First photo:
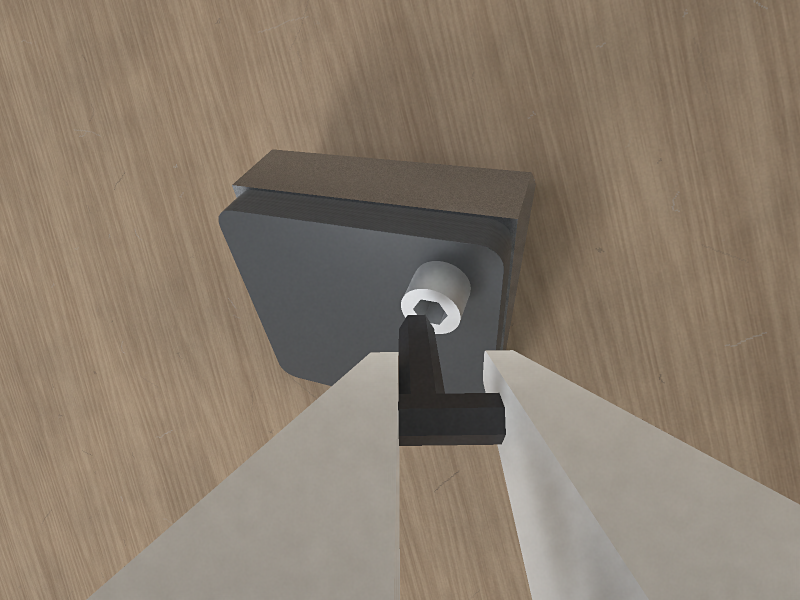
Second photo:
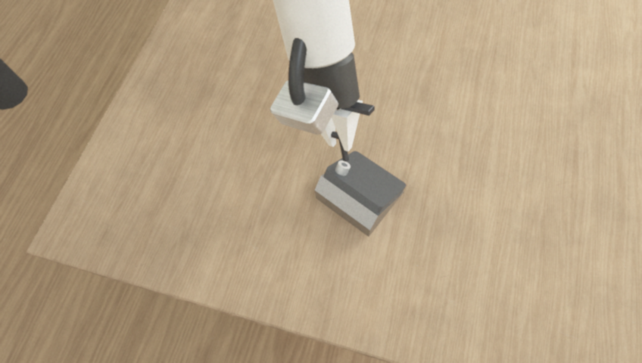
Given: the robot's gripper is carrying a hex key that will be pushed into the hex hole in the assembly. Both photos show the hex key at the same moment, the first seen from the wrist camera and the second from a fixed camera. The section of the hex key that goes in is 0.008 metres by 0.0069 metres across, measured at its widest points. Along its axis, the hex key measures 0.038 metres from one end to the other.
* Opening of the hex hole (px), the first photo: (430, 312)
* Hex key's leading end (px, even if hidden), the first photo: (416, 328)
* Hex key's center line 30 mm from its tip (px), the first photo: (422, 403)
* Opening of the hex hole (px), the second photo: (344, 164)
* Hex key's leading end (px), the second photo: (346, 159)
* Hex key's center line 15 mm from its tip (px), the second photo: (344, 150)
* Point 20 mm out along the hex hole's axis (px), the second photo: (350, 151)
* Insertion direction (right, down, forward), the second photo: [-0.33, 0.76, 0.56]
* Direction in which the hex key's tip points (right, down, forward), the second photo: [0.18, 0.71, 0.67]
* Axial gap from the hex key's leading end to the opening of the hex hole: 8.6 mm
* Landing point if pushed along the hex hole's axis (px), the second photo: (343, 165)
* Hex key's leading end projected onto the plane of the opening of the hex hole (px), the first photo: (427, 302)

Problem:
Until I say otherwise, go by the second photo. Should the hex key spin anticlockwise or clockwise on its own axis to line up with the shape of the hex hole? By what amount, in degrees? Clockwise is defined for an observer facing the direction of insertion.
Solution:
0 deg

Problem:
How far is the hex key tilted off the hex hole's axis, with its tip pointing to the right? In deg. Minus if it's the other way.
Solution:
26

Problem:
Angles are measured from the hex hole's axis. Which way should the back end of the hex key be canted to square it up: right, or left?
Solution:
It should be canted right.

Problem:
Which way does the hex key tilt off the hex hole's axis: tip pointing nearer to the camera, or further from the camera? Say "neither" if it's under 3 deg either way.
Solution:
Further

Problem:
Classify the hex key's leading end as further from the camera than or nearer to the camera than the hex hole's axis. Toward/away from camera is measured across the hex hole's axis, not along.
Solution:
Nearer

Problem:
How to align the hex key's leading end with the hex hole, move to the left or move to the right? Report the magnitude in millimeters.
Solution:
Right, 0.5 mm

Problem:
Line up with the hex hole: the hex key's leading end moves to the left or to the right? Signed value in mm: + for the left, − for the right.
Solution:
-0.5
